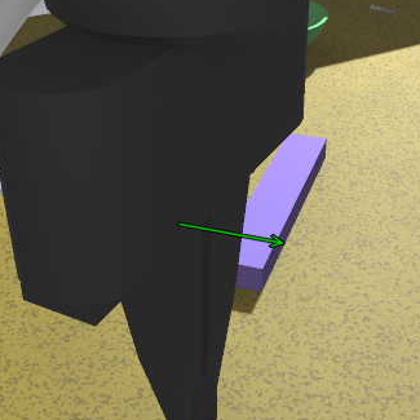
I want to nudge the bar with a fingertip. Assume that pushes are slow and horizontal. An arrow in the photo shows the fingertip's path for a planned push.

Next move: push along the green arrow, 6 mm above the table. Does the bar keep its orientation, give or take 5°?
No.

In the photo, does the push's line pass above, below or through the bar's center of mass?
Below it

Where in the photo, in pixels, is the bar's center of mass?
[277, 201]

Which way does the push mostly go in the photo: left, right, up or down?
right

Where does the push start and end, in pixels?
From [178, 224] to [281, 242]
